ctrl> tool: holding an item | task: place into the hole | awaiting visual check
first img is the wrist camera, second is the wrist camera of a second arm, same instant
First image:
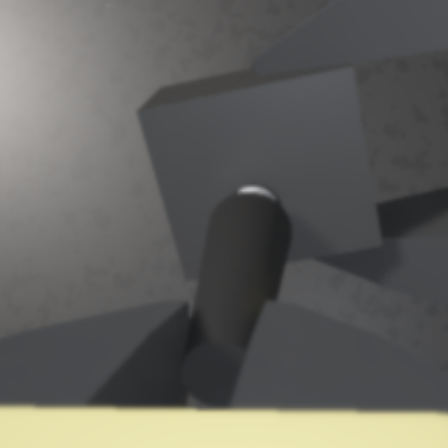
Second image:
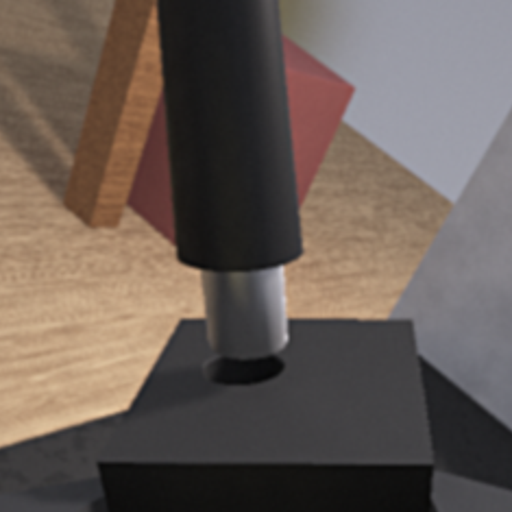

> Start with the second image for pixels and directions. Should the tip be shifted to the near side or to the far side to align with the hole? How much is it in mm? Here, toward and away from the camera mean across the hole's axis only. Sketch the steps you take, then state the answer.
The second image: tip at (248, 343), hole at (242, 367)
The first image: tip at (254, 211), hole at (255, 211)
Let g be the gap along the axis, d the offset away from the second image's camera, and s the offset to the right in the second image
s ≈ 1.0 mm
In the second image it looks 3.0 mm out along the axis: 0.91 g + 0.42 d = 3.0
In the first image it looks -0.2 mm across the axis (right is positive): -0.83 d - 0.56 s = -0.2
Solving: g = 3.5 mm, d = -0.4 mm
Final answer: 0.4 mm to the far side

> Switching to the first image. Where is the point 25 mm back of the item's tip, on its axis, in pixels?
(244, 258)

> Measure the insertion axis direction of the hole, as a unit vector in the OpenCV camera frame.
[0.01, -0.44, 0.90]

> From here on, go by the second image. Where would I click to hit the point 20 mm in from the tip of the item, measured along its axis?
(234, 184)

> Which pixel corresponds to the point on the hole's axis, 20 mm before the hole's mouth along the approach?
(228, 215)

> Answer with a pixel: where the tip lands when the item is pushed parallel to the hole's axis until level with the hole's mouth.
(250, 368)

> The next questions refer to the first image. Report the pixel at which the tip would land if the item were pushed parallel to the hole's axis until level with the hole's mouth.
(255, 205)
